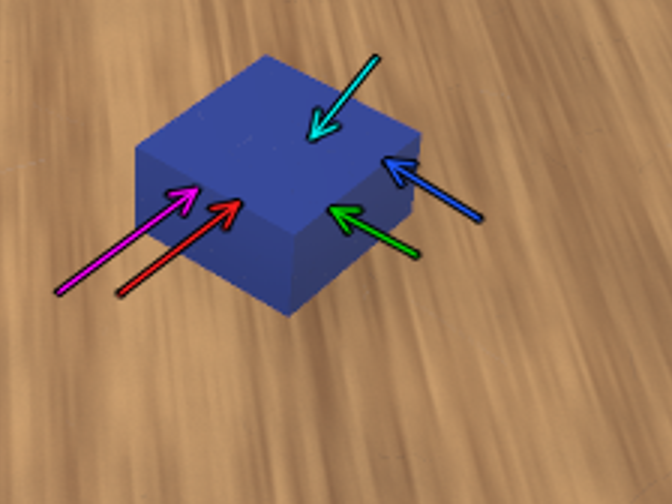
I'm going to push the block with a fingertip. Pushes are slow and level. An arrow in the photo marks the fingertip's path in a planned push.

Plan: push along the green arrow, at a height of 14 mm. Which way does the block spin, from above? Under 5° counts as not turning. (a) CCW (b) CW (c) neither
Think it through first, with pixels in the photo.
The push goes from (416, 255) to (332, 209).
In the photo, it goes mostly left.
The center of mass is at (276, 180).
The push's line passes through the center of mass.
Pushing left, through the center of mass, slides it with almost no turn.
Answer: c
